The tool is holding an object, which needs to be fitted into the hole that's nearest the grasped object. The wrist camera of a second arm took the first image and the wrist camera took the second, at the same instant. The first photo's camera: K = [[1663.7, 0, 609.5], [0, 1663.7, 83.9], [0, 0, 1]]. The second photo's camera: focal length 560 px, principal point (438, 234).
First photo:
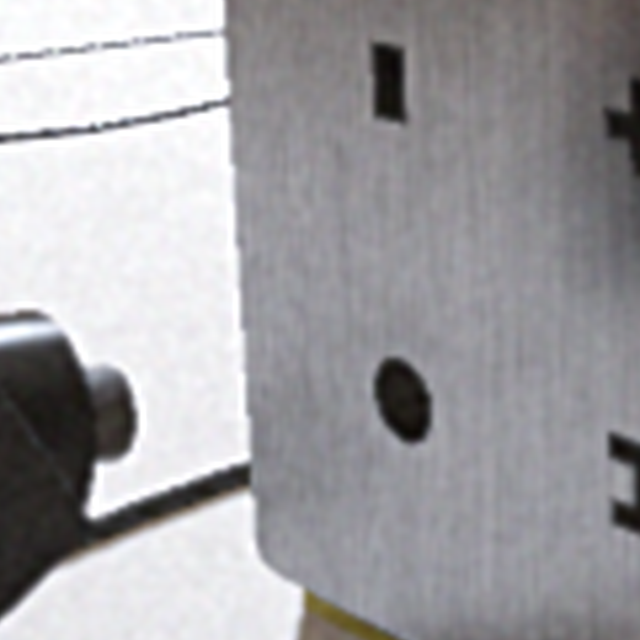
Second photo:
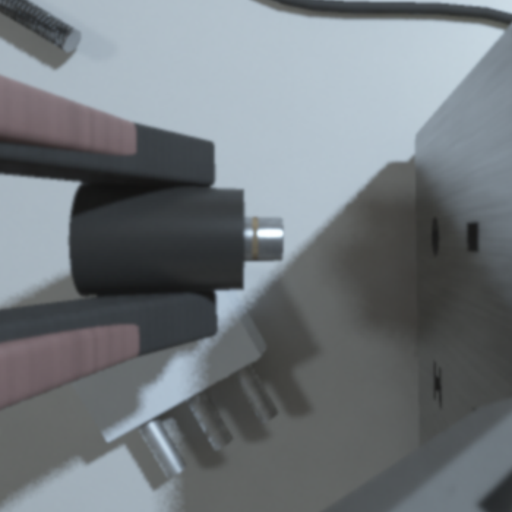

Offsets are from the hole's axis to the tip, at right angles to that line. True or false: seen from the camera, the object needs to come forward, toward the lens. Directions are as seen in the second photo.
False
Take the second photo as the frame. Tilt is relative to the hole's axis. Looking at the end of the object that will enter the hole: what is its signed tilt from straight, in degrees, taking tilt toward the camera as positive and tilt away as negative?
-8°
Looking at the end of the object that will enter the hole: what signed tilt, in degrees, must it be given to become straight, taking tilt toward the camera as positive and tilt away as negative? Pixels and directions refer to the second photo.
8°
